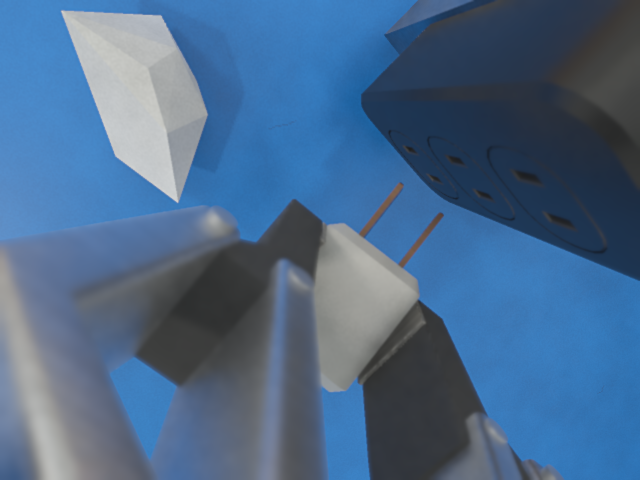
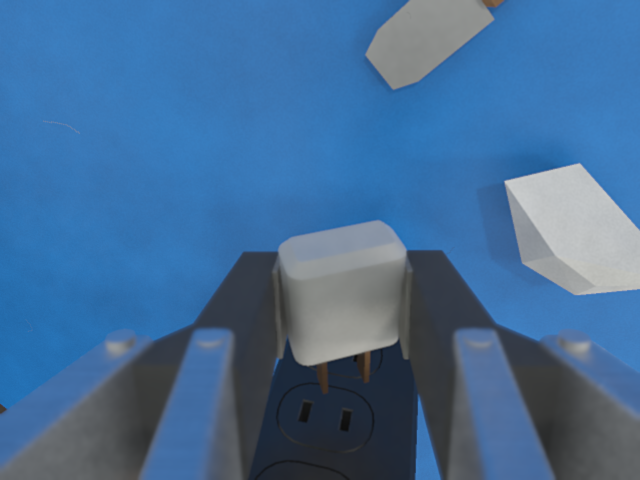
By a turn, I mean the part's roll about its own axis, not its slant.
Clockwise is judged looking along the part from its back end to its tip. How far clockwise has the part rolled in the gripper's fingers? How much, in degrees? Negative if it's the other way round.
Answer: -18
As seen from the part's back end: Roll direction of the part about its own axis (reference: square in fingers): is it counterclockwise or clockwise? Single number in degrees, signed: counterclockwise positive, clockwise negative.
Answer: +18
